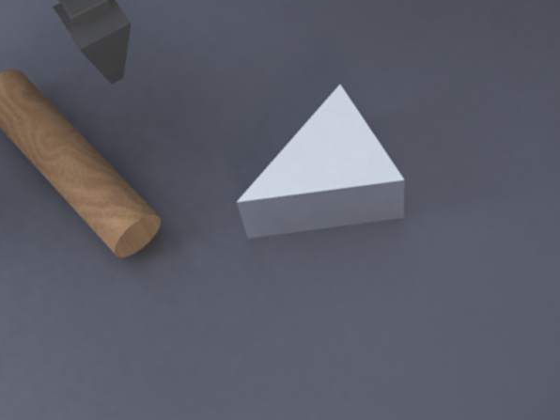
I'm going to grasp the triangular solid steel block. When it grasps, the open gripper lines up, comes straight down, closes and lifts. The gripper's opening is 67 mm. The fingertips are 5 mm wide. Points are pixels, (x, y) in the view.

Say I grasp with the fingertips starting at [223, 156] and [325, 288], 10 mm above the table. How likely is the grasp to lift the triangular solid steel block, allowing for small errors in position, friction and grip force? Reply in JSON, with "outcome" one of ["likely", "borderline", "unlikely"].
{"outcome": "borderline"}
